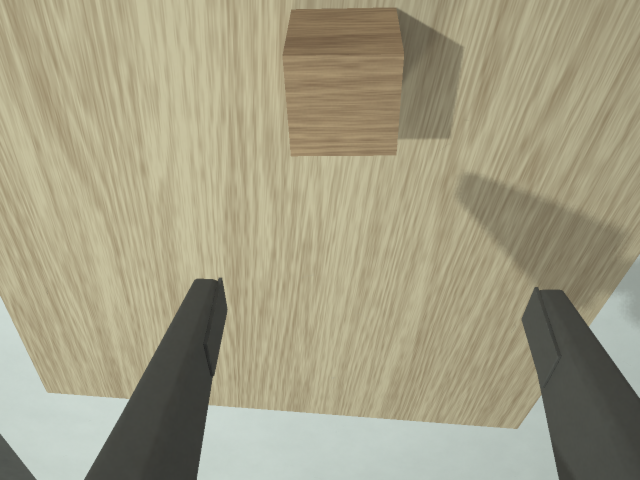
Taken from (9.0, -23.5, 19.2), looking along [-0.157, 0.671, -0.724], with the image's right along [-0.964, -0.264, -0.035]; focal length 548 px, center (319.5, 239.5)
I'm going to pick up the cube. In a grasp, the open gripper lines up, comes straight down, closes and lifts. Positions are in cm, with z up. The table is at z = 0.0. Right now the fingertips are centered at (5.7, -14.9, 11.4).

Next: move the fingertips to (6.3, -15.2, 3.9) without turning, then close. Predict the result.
The fingers miss it, and close on air.

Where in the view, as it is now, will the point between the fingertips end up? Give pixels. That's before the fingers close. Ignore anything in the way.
(351, 105)

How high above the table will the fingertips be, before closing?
3.9 cm

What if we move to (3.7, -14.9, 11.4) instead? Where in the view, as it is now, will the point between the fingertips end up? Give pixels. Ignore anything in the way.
(461, 314)

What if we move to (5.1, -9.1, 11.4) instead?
(328, 425)

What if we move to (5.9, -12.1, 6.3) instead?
(335, 229)

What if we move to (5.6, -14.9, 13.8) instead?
(388, 399)

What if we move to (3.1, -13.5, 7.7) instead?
(441, 248)

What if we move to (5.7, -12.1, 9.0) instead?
(340, 293)

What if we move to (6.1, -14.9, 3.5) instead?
(353, 108)
